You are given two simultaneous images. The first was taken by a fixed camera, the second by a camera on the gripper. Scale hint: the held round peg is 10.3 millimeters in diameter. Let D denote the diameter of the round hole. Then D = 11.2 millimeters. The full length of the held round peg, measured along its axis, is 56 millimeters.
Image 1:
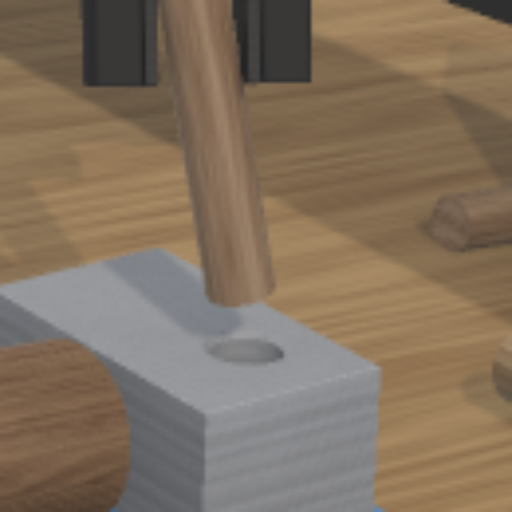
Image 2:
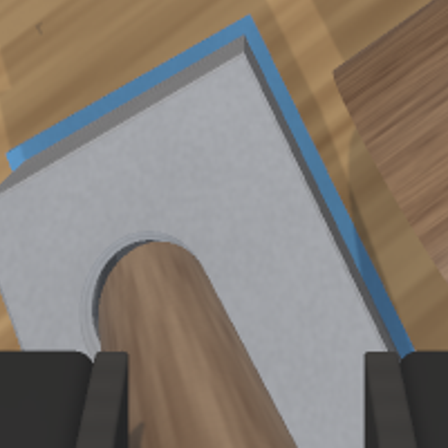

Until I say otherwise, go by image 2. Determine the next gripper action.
Tilt the held round peg's rear end 10 degrees left and 6 degrees farther from the camera, pivoting on its tip. Shift the held round peg 0.9 mm left and 3.6 mm farther from the camera. Then slide it straight in.
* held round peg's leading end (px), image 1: (240, 290)
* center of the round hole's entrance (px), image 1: (247, 346)
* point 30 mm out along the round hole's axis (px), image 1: (254, 158)
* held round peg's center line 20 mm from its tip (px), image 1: (220, 168)
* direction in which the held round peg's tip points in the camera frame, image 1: [0.17, 0.91, 0.39]
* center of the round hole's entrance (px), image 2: (146, 308)
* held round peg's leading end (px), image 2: (156, 309)
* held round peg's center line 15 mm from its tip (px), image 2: (175, 372)
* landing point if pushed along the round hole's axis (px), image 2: (166, 270)
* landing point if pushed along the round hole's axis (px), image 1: (238, 355)
